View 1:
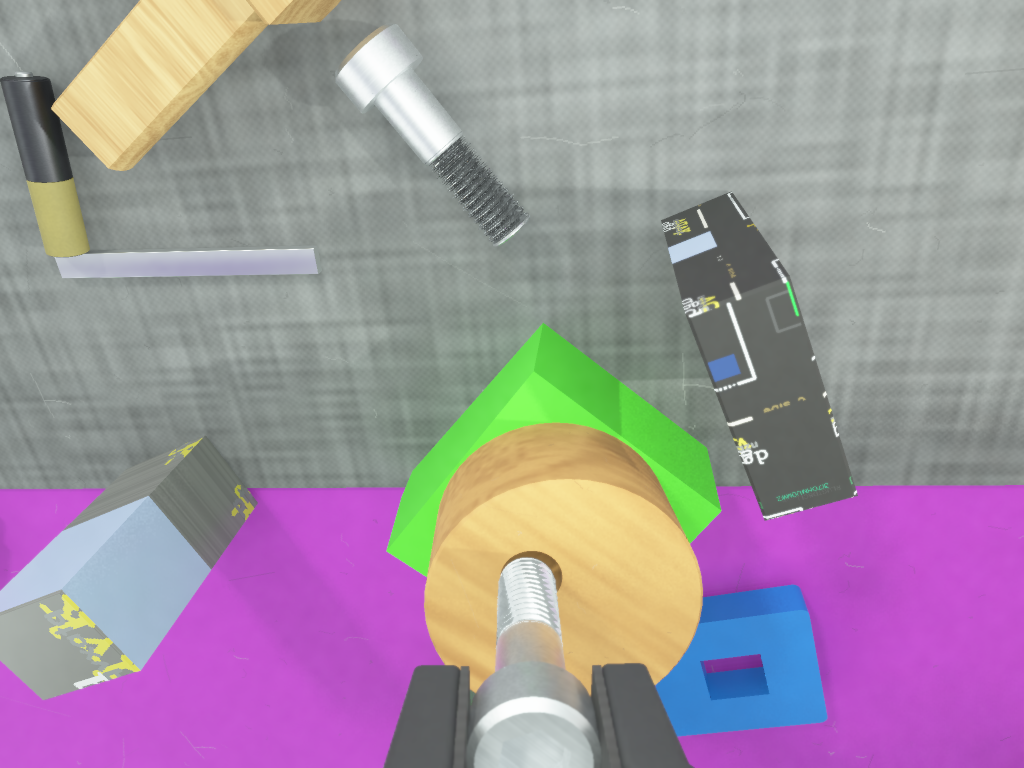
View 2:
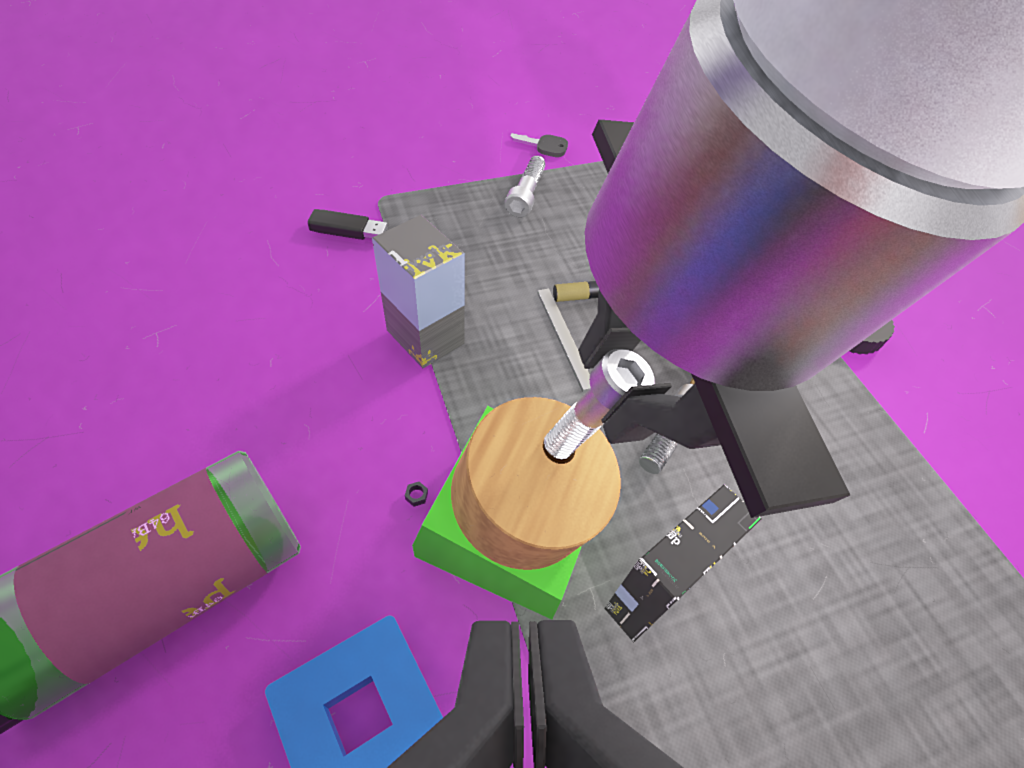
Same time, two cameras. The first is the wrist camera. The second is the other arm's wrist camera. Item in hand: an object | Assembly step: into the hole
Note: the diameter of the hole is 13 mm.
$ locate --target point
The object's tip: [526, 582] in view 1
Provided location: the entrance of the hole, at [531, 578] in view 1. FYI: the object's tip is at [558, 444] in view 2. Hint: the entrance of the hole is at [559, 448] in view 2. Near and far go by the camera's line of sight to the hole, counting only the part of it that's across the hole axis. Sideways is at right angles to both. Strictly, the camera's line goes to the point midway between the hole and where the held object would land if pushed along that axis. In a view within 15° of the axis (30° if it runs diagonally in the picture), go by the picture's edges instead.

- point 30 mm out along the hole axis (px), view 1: [539, 680]
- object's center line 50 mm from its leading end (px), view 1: [533, 752]
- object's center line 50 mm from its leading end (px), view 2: [627, 375]
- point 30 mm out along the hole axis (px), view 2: [588, 412]
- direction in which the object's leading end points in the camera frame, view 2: [-0.36, 0.51, 0.78]
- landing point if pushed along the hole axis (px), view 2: [557, 445]
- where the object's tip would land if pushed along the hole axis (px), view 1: [526, 580]
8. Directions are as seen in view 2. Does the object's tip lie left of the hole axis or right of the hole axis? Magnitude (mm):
left, 1.0 mm
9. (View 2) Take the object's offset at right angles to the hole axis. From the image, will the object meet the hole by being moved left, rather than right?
No
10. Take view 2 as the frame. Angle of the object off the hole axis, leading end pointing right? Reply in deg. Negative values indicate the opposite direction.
-3.3
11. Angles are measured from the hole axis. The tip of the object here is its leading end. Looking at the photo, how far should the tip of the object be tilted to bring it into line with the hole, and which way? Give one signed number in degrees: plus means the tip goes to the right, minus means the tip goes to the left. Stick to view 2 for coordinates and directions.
3.3°
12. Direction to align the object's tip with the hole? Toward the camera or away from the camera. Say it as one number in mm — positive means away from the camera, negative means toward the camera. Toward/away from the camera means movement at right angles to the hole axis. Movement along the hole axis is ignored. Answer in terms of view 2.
-0.2
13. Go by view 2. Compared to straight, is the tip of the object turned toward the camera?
Yes
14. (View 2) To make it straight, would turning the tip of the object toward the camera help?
No
